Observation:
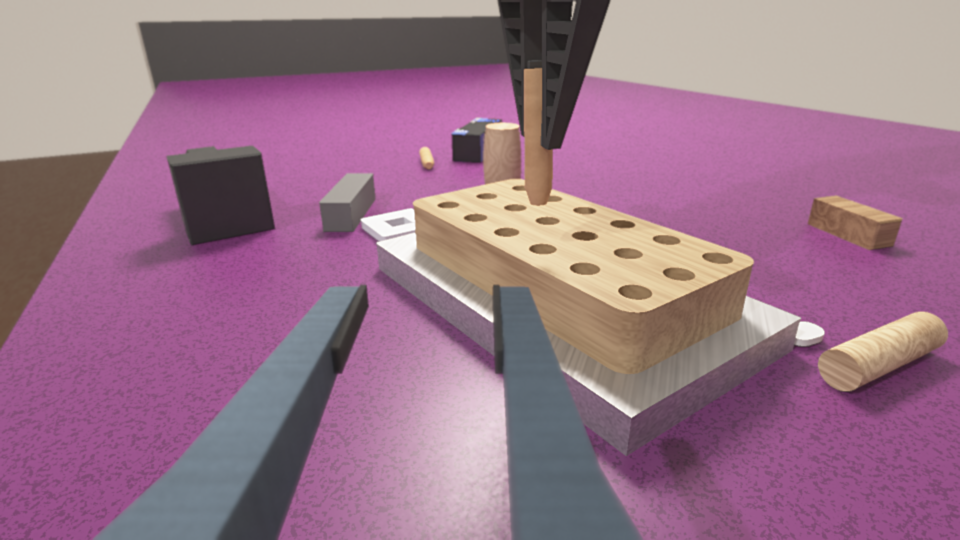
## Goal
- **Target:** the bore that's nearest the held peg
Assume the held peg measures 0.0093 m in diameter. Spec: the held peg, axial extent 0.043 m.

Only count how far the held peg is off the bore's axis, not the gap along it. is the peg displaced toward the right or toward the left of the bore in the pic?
toward the left

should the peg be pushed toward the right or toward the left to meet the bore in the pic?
toward the right

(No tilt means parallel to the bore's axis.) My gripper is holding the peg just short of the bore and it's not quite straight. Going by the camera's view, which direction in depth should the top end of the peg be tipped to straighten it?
Toward the camera

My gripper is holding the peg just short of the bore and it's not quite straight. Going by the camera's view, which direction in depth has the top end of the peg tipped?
Away from the camera

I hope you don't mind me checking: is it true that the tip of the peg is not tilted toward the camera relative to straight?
No

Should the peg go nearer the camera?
No

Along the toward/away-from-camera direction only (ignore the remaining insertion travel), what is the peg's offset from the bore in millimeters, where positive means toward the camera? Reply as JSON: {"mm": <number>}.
{"mm": 2.8}

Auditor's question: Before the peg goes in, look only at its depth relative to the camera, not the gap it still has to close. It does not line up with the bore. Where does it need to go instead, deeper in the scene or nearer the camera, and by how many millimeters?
Deeper in the scene, 2.8 mm

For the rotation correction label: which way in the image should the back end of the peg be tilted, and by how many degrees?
Right, 2°

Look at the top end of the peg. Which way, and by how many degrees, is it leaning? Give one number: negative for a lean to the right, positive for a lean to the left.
+2°

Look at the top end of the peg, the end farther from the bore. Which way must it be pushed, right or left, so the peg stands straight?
Right
